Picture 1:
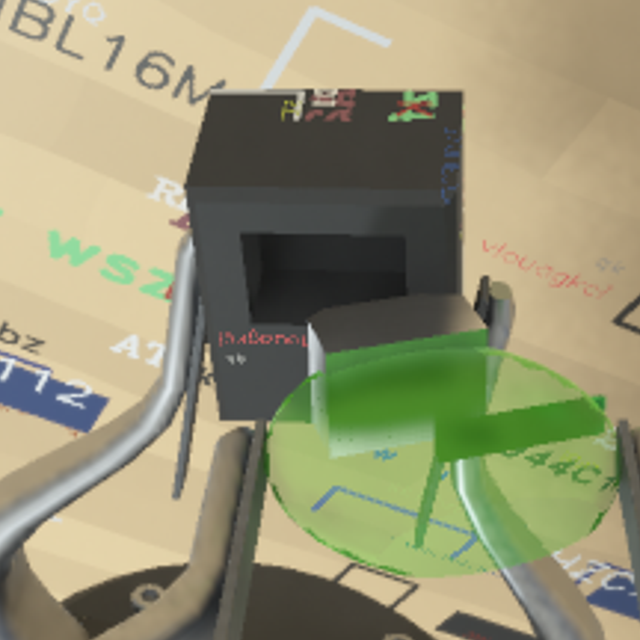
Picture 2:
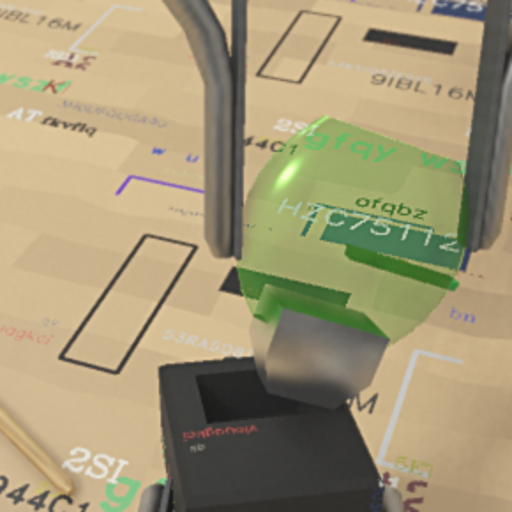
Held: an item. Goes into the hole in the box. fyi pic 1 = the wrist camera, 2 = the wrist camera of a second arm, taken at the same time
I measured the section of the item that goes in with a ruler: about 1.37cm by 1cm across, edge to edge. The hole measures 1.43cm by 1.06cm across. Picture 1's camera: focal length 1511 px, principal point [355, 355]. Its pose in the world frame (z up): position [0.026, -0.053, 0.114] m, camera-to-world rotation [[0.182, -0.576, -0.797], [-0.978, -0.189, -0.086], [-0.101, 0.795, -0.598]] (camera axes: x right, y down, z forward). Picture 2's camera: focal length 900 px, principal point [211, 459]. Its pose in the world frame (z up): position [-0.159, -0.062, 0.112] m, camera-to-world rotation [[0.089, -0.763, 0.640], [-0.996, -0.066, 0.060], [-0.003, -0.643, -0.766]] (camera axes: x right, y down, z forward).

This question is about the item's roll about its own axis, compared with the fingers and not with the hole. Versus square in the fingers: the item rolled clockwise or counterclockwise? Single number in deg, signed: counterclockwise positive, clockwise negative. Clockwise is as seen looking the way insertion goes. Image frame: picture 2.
0

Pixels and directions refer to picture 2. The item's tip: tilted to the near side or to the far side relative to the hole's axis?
Near side

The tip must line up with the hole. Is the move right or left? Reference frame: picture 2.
Left

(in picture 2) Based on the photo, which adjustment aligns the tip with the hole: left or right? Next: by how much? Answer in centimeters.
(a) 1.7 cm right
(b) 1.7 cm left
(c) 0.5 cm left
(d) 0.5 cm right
c

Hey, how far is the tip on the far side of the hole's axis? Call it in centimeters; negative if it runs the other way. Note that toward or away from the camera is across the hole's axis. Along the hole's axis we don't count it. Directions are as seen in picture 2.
-0.3

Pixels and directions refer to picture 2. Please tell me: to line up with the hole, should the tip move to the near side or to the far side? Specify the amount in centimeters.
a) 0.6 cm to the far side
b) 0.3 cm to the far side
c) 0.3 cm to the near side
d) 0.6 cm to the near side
b

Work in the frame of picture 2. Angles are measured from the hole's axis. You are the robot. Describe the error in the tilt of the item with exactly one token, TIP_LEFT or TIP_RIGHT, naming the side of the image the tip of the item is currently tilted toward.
TIP_LEFT

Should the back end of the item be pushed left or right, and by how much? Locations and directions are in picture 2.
Left, 17°
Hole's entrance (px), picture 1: [325, 281]
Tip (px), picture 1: [372, 332]
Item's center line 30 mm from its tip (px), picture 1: [485, 526]
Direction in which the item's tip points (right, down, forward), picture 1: [-0.26, -0.48, 0.84]
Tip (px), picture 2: [294, 391]
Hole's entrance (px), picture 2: [255, 393]
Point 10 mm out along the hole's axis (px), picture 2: [257, 327]
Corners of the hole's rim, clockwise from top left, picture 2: [194, 375], [300, 365], [319, 412], [206, 423]
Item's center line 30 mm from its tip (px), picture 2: [387, 151]
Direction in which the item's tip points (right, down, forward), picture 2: [-0.31, 0.87, 0.39]
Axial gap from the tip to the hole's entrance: 0.2 cm
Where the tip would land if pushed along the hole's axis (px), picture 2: [293, 407]
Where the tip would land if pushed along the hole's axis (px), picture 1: [374, 314]

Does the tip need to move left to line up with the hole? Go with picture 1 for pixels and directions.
Yes
